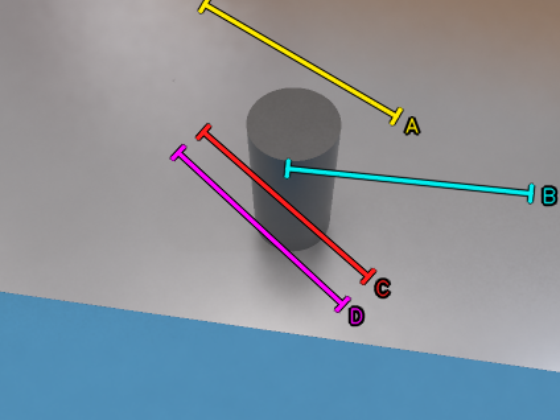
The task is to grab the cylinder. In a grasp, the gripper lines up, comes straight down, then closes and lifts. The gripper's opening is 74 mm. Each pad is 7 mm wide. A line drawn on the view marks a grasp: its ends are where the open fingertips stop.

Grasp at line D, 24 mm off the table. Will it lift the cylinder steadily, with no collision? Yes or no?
No
